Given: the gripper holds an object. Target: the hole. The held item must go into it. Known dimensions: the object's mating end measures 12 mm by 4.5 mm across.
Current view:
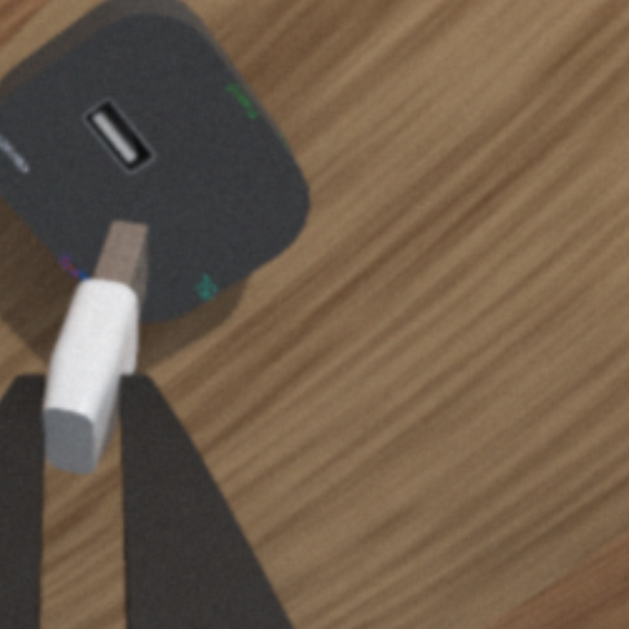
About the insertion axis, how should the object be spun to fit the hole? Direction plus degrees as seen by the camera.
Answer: CCW 37°

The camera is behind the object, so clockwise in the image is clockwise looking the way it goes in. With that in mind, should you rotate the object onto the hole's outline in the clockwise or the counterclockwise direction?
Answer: Rotate it in the counterclockwise direction.

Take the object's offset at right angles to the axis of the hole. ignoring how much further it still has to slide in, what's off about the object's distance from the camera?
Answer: it's too far

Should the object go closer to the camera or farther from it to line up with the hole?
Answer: Closer

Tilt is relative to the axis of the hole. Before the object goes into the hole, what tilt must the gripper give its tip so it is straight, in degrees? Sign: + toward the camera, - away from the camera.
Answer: -12°

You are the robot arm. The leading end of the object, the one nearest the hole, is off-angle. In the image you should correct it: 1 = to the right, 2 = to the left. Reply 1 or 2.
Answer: 2

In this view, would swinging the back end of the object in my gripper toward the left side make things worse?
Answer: Yes

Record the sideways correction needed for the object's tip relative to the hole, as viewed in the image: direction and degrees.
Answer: Left, 16°
